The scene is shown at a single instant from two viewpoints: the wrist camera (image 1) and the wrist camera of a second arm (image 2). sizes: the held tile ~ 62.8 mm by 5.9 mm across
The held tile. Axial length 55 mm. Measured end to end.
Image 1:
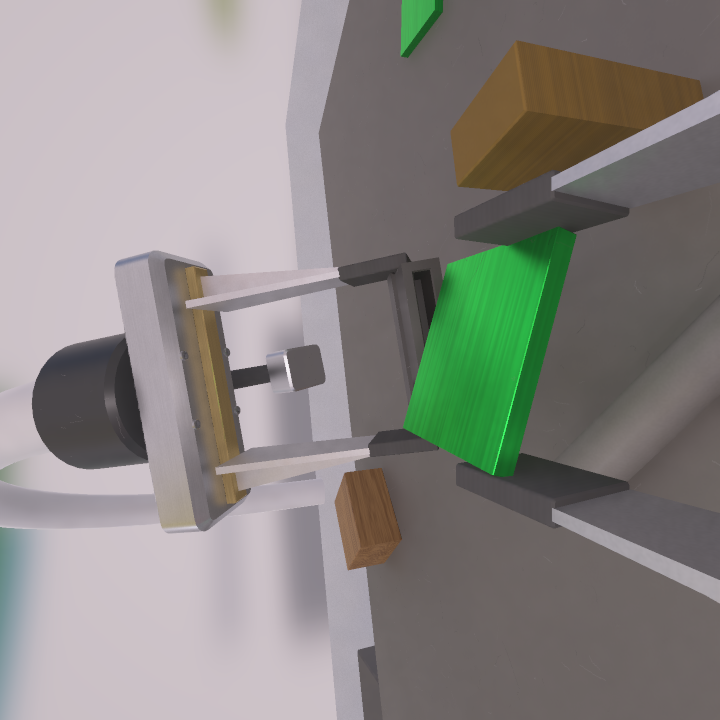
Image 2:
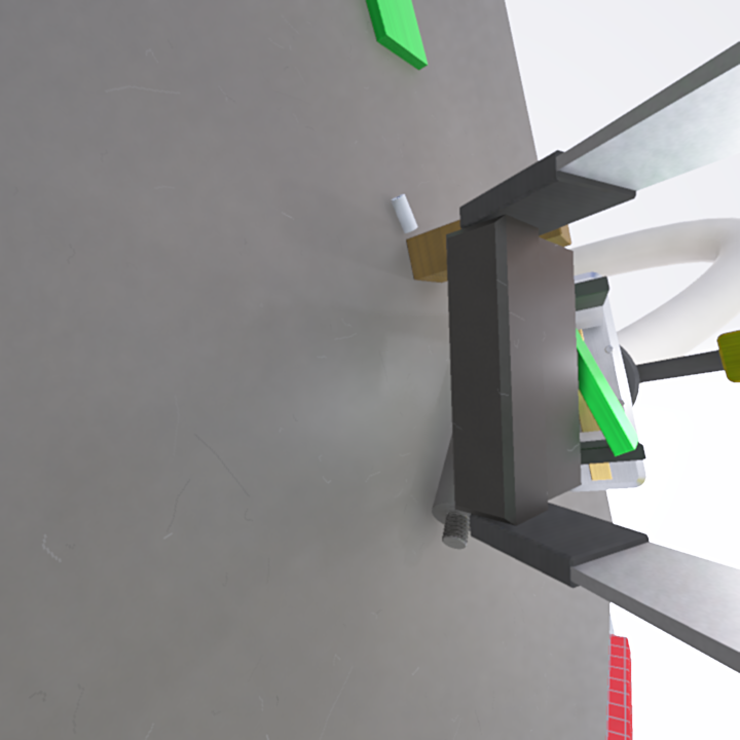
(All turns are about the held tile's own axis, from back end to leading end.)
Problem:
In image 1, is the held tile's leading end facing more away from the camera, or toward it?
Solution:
Away
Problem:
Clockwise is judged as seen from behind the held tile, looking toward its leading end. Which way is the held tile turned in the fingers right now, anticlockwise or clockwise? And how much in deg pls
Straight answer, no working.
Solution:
16° clockwise
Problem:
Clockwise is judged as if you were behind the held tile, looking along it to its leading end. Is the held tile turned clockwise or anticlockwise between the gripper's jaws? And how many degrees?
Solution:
16° clockwise
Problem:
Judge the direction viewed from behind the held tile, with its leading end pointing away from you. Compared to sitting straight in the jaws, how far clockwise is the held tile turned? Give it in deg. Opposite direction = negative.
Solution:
16
